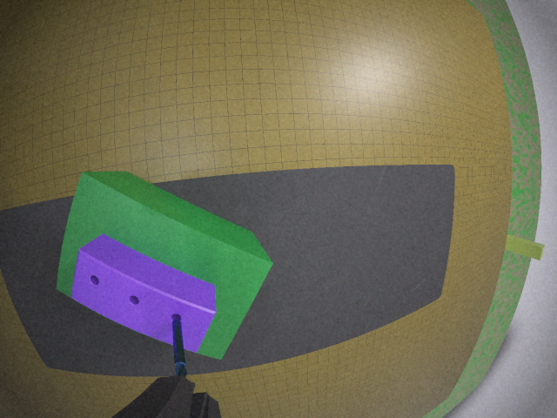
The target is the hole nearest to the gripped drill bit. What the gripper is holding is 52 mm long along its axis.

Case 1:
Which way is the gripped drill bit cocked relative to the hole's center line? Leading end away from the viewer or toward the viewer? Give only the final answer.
Toward
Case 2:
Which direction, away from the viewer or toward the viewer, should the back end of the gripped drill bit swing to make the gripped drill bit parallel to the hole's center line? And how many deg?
7° toward
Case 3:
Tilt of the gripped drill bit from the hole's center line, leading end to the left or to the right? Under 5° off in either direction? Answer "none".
Left
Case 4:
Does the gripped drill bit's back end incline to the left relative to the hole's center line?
No
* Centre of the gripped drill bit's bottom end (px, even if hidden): (176,322)
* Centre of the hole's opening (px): (176,318)
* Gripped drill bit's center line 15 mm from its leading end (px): (178,348)
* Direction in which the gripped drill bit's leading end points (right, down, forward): [-0.37, -0.31, 0.88]
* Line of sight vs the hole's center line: 36°
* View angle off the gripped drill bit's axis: 45°
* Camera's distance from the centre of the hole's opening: 11.1 cm
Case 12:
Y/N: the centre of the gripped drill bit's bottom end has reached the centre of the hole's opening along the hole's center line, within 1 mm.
No
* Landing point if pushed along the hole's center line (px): (177,317)
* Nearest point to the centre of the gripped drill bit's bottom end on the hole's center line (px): (175,322)
